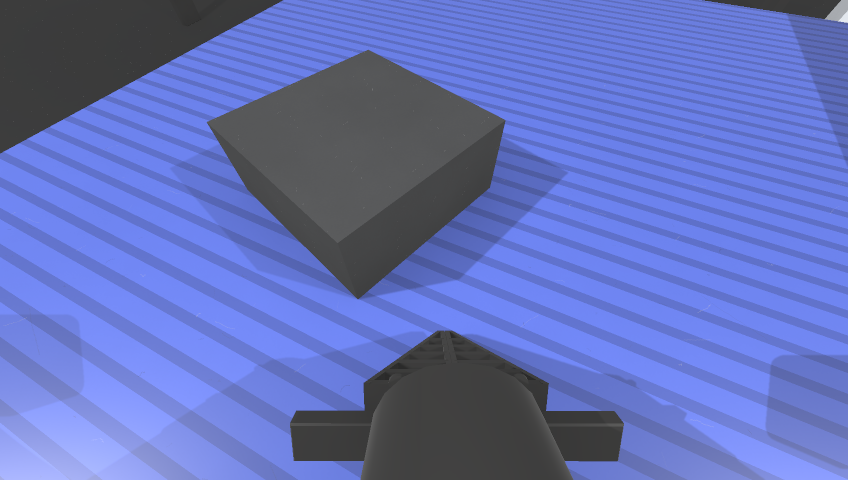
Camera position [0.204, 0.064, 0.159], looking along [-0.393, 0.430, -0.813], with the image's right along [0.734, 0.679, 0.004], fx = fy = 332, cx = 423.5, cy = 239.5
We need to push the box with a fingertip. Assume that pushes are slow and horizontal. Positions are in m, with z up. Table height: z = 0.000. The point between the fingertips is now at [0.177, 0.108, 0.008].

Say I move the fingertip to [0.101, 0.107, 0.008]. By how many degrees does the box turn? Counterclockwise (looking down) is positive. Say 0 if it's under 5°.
-15
